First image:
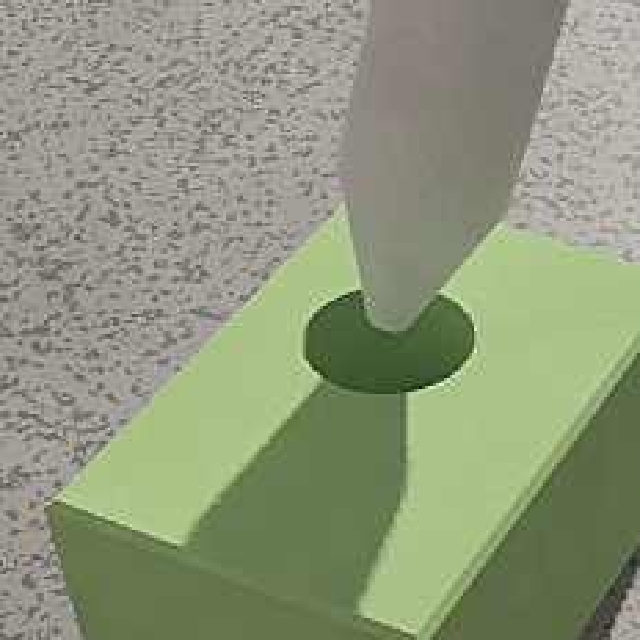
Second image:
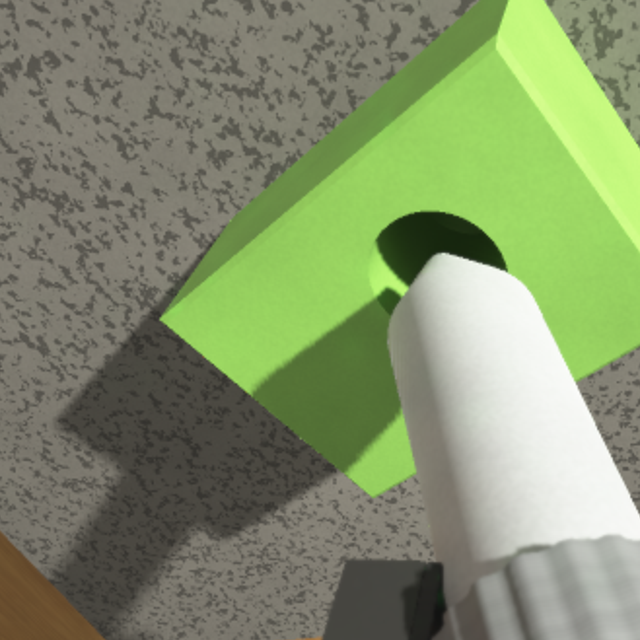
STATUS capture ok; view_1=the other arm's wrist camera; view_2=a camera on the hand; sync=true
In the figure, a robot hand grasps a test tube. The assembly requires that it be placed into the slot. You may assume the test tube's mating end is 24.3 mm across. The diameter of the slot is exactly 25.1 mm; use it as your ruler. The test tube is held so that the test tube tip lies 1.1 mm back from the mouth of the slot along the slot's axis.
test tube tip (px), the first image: (388, 320)
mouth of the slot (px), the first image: (388, 338)
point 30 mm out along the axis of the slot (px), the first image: (374, 151)
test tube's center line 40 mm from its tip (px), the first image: (456, 52)
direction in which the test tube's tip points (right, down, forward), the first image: [-0.27, 0.71, 0.66]
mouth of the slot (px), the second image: (438, 278)
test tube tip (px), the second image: (442, 269)
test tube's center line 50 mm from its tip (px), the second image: (505, 449)
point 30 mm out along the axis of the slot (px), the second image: (409, 378)
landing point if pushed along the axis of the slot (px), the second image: (443, 266)
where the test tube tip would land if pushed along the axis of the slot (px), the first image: (388, 326)
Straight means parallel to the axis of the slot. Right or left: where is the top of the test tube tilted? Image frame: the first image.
right
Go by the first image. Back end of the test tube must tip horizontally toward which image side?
Left
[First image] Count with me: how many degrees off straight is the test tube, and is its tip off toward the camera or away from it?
6.6 degrees, toward the camera.
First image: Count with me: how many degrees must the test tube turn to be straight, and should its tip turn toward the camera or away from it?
6.6 degrees, away from the camera.
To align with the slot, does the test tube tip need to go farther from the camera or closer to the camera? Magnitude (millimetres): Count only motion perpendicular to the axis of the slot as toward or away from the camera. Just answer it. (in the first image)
closer, 2.6 mm
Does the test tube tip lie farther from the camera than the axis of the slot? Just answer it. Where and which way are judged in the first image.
yes
